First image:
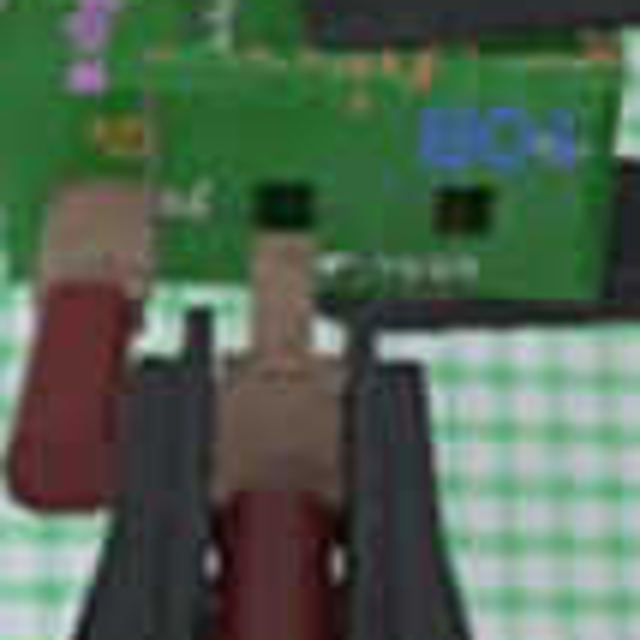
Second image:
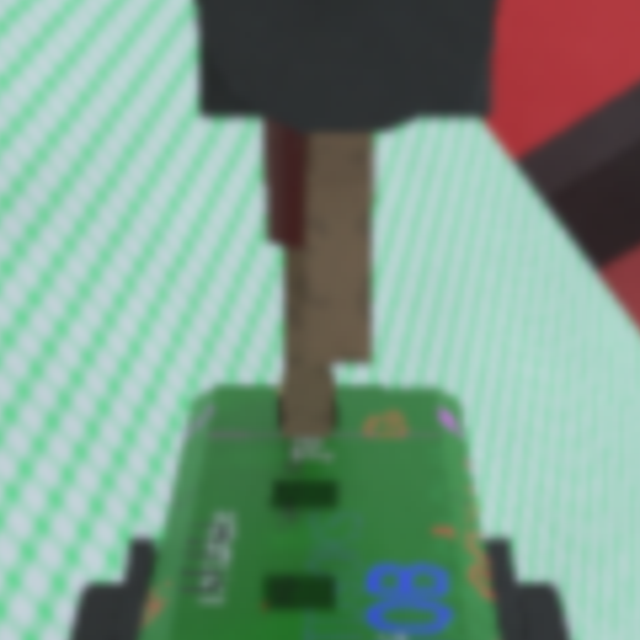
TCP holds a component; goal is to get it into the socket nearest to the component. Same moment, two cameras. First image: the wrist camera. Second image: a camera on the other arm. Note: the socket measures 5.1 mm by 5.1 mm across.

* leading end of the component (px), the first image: [282, 260]
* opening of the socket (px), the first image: [284, 207]
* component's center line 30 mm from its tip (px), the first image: [276, 524]
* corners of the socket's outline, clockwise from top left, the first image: [255, 181], [315, 182], [314, 232], [254, 231]
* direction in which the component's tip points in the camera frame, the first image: [0.01, -0.55, 0.83]
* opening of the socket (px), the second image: [304, 495]
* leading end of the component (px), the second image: [339, 354]
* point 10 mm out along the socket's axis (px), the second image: [303, 373]
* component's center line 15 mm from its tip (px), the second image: [340, 155]
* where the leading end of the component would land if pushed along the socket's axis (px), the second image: [338, 494]
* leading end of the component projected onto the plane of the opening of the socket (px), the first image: [284, 181]
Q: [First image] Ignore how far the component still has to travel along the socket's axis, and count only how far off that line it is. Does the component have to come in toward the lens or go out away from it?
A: out
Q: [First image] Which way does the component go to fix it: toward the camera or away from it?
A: Away from the camera, 2.6 mm.
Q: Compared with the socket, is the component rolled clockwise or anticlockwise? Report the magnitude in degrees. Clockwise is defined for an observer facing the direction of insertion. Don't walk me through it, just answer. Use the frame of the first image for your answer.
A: 0.0°
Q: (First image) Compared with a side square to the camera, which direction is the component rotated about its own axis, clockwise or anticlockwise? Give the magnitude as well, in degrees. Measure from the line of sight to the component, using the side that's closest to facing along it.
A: Hard to tell from this view: somewhere between 13.0° clockwise and 17.0° anticlockwise. I'd look again from closer, or from another side.
